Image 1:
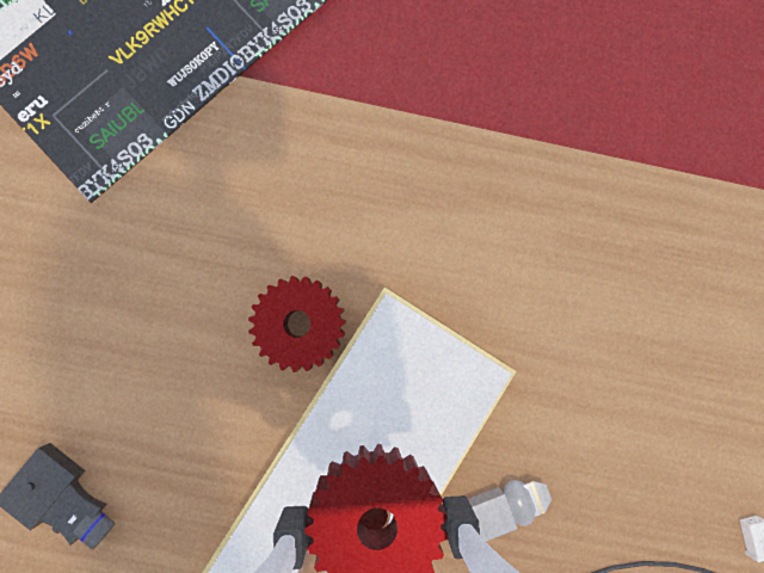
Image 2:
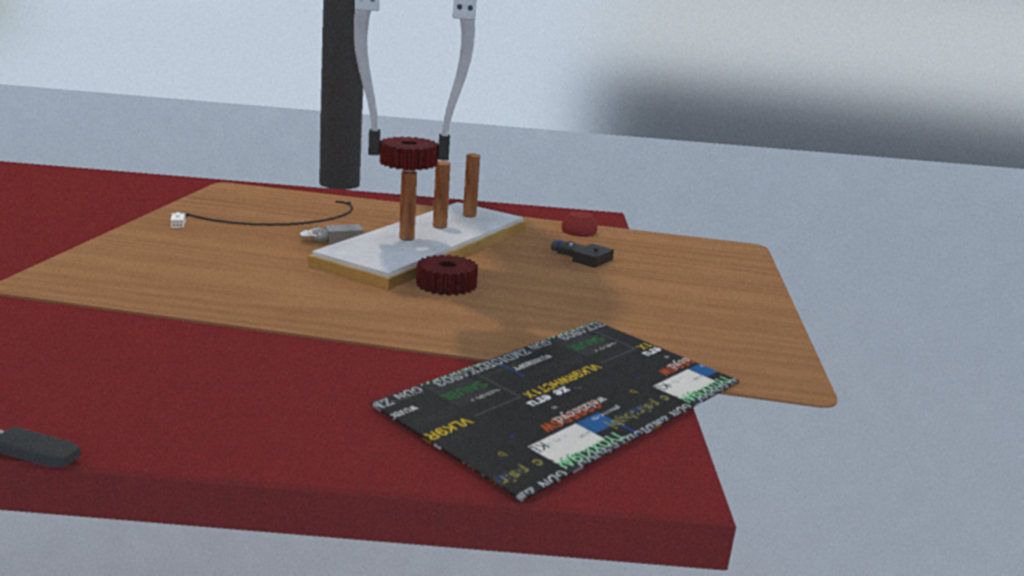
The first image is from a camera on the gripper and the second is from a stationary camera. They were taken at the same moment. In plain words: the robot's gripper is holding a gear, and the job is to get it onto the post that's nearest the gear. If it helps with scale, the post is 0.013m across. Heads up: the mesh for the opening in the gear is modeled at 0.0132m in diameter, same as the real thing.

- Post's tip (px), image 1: [373, 516]
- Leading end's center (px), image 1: [375, 510]
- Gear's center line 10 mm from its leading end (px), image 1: [376, 521]
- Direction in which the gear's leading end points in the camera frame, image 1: [-0.05, 0.08, 1.00]
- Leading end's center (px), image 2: [408, 163]
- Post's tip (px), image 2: [409, 170]
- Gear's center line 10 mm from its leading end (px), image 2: [408, 150]
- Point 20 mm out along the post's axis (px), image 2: [410, 146]
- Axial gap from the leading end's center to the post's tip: 7 mm
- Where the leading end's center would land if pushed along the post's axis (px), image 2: [408, 171]
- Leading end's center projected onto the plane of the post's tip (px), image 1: [374, 503]

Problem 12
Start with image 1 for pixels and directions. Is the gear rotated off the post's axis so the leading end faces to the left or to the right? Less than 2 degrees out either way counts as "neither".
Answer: neither

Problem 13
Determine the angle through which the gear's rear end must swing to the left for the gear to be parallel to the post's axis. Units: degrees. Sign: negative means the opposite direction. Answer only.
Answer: 0

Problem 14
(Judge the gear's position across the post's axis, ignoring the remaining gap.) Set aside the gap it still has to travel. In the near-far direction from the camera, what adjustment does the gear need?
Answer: Move it farther from the camera.

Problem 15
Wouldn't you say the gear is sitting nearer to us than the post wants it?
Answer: Yes

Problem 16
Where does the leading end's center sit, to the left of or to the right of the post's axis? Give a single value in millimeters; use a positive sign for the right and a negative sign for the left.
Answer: 1

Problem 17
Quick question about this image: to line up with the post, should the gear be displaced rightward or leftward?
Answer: It should be displaced leftward.
